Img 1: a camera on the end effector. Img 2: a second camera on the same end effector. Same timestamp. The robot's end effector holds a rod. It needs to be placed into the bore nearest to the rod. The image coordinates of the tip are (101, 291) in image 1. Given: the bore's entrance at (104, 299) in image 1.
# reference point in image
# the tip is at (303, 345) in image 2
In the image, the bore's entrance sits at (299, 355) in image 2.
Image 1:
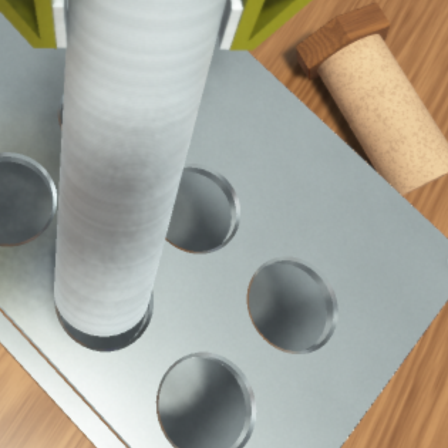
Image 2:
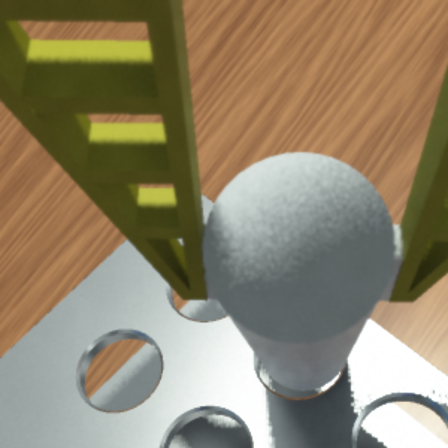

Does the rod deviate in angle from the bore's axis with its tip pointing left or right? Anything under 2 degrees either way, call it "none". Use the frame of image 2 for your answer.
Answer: none
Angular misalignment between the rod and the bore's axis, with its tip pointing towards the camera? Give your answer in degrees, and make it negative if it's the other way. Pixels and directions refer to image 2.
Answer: -20
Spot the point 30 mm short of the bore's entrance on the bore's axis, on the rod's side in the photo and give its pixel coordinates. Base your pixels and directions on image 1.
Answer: (125, 280)
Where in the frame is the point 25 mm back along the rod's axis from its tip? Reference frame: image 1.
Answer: (108, 245)
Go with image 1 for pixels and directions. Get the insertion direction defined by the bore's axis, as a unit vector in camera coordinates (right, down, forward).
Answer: [-0.18, 0.36, 0.91]
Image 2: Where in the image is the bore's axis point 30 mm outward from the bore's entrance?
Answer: (287, 311)
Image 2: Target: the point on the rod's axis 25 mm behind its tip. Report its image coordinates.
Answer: (303, 335)
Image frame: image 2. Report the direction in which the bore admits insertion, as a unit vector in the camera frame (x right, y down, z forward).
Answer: [0.18, 0.36, 0.91]
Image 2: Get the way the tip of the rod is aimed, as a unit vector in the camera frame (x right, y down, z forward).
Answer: [0.07, 0.04, 1.00]
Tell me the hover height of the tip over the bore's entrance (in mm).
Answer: 8.4
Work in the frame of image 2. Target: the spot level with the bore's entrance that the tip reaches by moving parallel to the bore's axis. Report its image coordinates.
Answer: (306, 357)
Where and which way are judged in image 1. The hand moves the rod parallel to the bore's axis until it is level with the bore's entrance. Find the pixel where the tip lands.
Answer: (96, 296)
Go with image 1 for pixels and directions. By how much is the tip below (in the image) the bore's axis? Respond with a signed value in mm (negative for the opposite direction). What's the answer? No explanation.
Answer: -0.8
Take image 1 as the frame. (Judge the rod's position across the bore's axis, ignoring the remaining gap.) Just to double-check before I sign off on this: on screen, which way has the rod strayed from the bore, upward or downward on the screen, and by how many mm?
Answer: Upward, 0.8 mm
